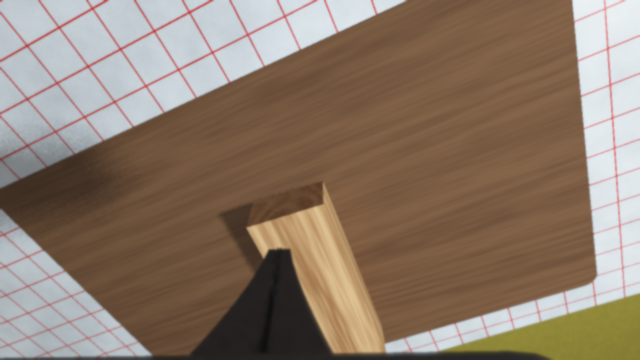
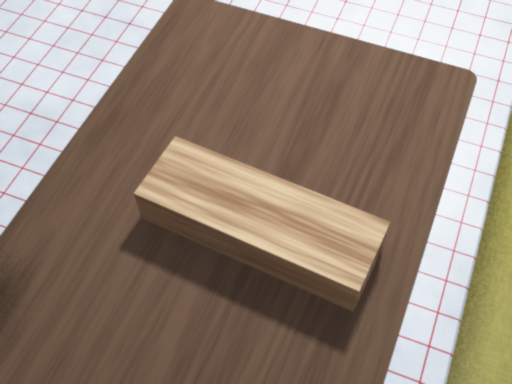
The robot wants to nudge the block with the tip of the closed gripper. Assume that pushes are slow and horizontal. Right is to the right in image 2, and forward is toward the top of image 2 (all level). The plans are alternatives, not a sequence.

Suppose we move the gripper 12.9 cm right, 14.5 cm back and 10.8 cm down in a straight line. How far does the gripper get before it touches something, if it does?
All the way

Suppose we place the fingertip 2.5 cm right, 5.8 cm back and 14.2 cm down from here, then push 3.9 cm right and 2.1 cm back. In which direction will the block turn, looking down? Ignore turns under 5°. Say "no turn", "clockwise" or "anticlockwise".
no turn

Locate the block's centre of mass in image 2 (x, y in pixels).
(259, 219)

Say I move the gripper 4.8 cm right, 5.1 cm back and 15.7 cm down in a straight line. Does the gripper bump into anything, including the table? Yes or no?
Yes

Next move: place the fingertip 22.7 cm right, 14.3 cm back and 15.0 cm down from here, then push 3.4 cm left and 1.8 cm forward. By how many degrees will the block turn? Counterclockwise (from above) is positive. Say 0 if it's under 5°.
0

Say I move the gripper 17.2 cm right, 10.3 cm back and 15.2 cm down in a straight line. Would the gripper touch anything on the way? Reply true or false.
true

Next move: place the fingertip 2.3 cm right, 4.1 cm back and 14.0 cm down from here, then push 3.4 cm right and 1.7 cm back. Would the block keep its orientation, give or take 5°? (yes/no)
yes

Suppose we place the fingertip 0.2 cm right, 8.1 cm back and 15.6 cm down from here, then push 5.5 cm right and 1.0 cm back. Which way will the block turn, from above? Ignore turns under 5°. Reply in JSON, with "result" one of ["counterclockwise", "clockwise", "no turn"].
{"result": "no turn"}
